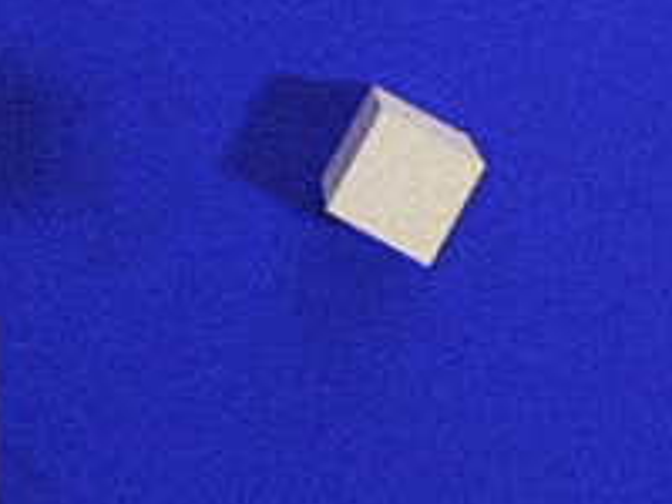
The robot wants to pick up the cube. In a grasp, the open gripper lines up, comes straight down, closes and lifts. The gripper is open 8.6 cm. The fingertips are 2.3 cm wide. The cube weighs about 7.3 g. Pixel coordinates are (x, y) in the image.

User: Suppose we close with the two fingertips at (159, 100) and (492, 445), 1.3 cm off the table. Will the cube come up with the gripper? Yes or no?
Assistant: No
